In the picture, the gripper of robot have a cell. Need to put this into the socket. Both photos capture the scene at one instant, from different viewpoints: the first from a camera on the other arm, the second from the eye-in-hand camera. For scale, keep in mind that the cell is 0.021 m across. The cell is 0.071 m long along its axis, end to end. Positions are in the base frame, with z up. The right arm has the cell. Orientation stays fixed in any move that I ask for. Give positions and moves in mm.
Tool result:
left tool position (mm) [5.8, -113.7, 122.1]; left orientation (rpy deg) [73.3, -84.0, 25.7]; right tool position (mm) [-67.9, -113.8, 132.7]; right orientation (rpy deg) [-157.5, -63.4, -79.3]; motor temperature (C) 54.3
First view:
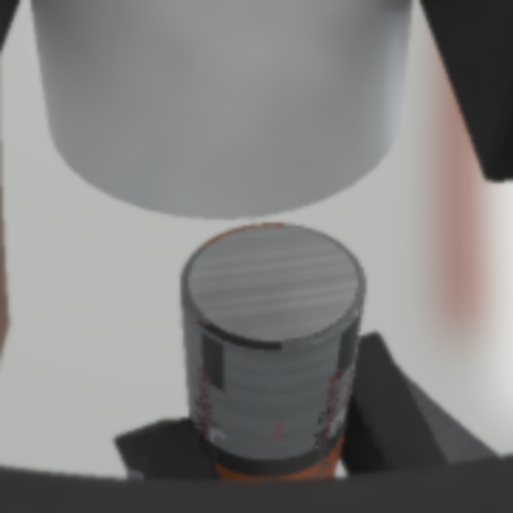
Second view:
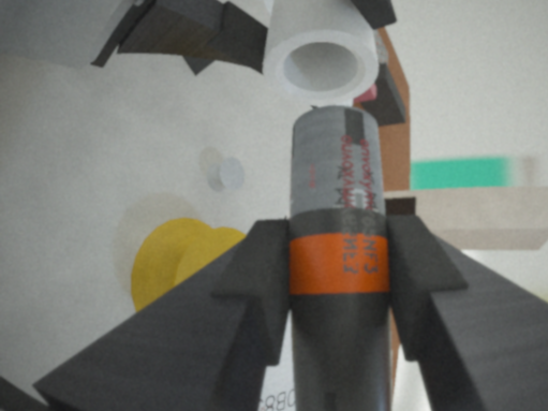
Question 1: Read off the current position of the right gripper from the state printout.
[-67.9, -113.8, 132.7]

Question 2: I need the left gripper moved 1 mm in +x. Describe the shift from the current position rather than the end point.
[1.0, 0.0, 0.0]
